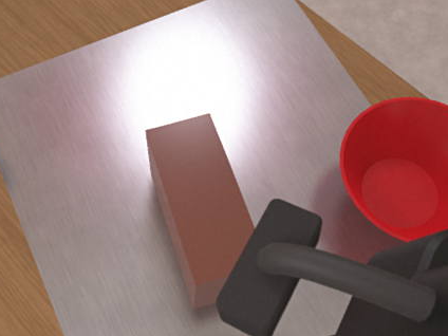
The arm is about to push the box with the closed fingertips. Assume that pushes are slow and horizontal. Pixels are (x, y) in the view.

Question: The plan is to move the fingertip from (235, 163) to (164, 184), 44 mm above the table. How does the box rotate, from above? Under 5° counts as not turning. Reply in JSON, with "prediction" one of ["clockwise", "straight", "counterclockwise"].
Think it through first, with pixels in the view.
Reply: In the view, it goes mostly left.
The center of mass is at (201, 213).
The push's line passes above the center of mass.
Pushing left, above the center of mass, turns it counterclockwise.
Answer: {"prediction": "counterclockwise"}
